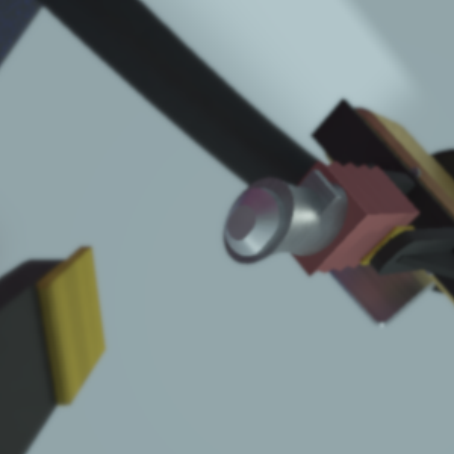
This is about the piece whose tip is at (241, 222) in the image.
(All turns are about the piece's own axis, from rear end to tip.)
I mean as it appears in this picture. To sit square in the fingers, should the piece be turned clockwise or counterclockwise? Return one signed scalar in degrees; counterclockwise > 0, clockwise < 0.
0
